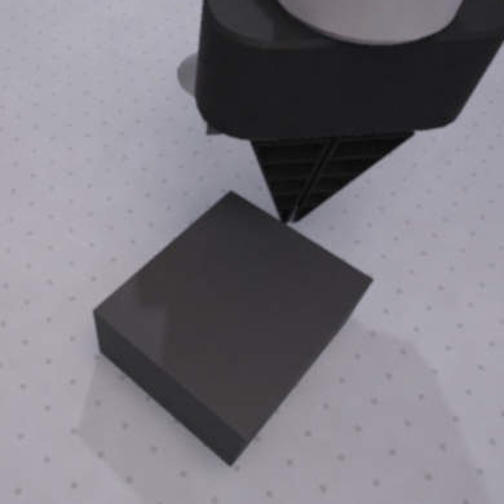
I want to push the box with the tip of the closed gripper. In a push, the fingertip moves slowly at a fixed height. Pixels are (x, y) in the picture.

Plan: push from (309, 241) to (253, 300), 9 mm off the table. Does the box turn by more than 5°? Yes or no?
No
